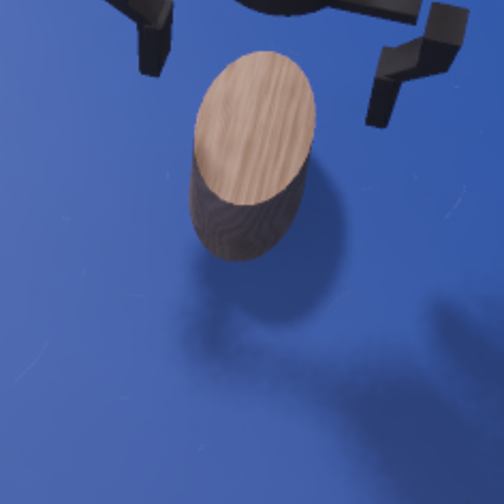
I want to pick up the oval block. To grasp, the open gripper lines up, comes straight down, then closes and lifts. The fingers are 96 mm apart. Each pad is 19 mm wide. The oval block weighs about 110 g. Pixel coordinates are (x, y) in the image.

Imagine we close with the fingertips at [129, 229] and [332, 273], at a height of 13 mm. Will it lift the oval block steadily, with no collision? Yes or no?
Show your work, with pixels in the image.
Way in: clear.
The fingers overlap it by 27 mm from their tips.
They meet a corner or a slope.
That's too steep for friction to hold.
Answer: No
